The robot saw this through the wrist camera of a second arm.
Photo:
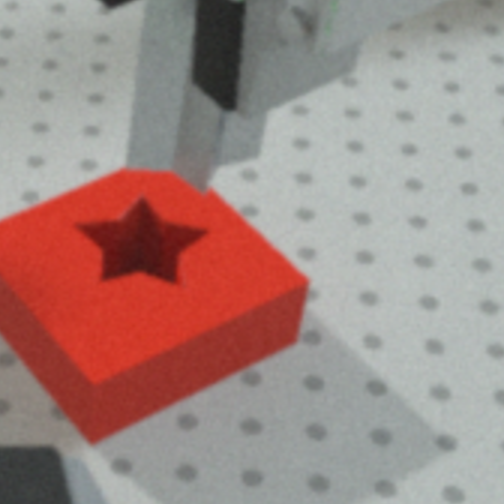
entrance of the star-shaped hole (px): [141, 242]
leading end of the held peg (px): [186, 149]
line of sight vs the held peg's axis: 52 degrees
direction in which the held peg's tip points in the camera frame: [-0.02, 0.70, 0.71]
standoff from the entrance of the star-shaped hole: 25.6 mm
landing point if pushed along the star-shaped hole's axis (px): [174, 259]

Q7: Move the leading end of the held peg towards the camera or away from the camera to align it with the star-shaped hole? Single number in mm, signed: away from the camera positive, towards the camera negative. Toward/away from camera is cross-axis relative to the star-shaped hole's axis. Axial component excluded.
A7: 3.4

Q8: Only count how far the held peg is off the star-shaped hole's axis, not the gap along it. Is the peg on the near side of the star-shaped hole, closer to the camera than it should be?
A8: Yes

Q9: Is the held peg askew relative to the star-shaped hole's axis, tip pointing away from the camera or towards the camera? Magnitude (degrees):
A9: 2 degrees towards

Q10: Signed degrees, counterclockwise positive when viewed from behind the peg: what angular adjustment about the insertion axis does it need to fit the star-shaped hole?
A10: +22

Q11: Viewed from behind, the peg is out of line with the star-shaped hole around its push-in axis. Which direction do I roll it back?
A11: Counterclockwise
